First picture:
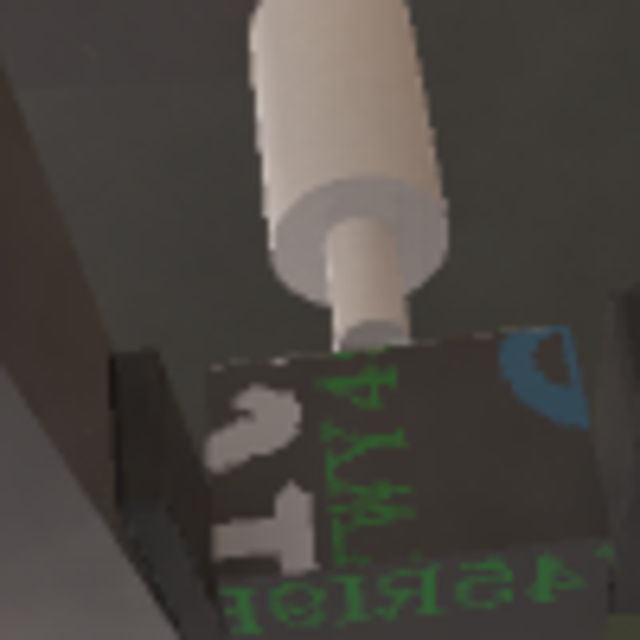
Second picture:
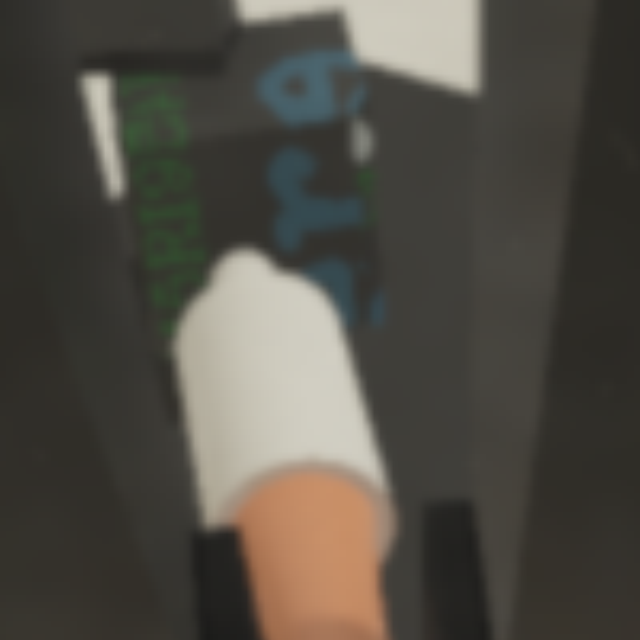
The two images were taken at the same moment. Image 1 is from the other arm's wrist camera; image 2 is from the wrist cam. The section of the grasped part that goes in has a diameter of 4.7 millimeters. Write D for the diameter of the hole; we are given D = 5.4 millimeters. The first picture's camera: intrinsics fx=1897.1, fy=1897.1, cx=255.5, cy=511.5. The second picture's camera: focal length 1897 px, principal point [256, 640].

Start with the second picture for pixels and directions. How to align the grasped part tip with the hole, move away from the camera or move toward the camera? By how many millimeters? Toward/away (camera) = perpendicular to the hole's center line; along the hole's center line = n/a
3.9 mm away

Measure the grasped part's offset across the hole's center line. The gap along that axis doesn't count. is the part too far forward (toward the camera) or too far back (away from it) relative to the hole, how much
too far forward, 3.9 mm

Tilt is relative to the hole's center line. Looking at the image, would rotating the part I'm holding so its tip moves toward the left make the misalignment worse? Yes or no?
Yes

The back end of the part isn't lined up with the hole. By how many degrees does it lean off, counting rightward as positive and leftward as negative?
+2.5°
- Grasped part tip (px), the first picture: [373, 344]
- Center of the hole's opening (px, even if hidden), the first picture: [448, 416]
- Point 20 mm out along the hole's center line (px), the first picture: [412, 185]
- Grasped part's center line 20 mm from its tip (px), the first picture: [344, 136]
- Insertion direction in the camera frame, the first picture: [0.06, 0.81, -0.59]
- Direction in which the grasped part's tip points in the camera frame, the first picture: [0.06, 0.78, -0.62]
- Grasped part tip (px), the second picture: [242, 278]
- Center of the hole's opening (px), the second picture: [246, 278]
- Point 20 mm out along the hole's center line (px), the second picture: [268, 426]
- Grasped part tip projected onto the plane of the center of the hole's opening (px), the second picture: [236, 236]
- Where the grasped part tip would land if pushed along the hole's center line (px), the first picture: [383, 420]

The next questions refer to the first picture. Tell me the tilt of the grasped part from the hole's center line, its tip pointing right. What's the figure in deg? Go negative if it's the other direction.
+0.6

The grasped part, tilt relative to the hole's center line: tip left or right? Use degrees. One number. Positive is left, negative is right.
-0.6
